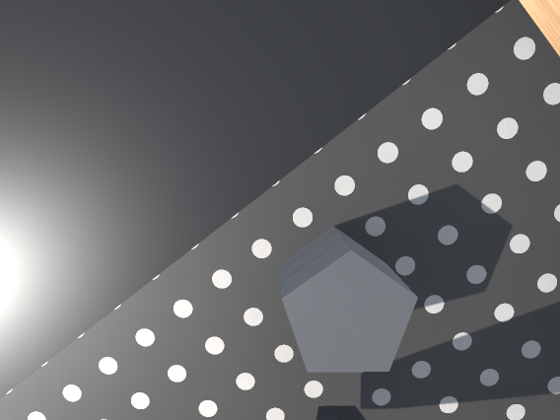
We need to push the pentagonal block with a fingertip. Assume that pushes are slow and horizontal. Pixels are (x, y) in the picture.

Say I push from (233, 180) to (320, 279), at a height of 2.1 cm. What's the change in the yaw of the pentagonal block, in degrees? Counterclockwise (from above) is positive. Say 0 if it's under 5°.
0
